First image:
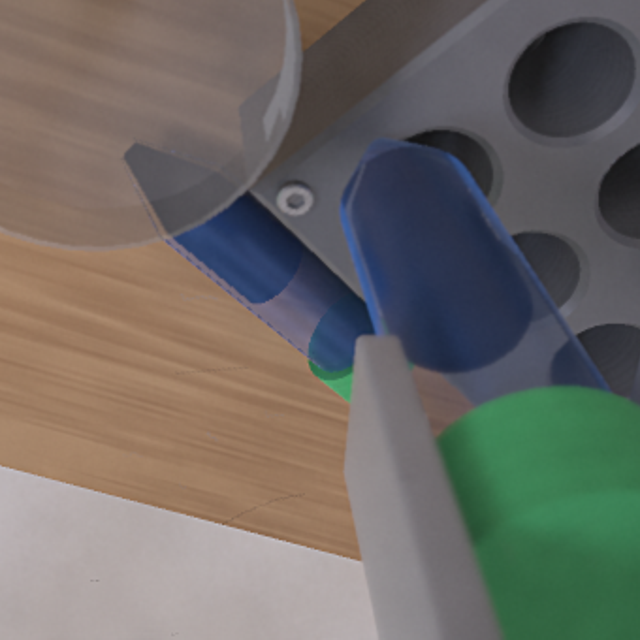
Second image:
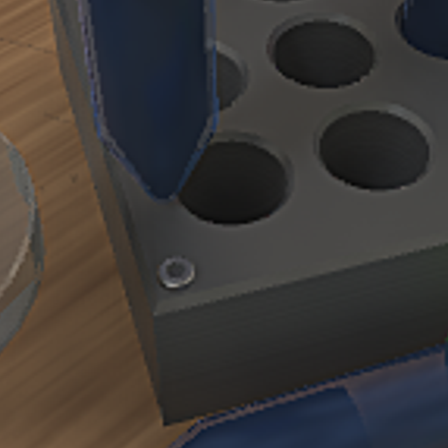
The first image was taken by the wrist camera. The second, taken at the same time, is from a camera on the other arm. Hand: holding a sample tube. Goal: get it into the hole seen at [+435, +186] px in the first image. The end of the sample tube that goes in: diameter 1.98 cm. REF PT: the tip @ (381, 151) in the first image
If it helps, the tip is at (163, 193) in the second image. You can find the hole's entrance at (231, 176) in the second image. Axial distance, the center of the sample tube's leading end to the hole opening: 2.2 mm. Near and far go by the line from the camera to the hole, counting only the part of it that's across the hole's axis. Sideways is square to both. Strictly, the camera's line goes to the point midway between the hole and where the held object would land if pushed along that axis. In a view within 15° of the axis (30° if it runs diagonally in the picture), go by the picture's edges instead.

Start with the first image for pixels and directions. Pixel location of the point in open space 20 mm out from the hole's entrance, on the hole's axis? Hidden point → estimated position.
(471, 253)
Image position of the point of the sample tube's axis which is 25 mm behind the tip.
(420, 233)
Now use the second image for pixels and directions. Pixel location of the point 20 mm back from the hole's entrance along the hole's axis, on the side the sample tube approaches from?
(230, 94)
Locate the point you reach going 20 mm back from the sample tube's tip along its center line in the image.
(156, 109)
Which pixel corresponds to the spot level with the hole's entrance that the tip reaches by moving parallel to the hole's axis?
(164, 201)
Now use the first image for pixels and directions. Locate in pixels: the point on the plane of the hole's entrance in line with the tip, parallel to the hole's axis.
(379, 145)
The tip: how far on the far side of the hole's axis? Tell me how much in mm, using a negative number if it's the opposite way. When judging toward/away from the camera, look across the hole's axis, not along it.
-12.0
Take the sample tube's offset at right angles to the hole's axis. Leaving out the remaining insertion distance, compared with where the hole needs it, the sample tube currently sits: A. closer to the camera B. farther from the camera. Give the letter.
A
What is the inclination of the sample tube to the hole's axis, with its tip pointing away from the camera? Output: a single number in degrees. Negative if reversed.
0
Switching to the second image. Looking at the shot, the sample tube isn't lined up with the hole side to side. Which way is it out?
Left
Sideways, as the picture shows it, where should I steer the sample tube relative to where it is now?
Further right
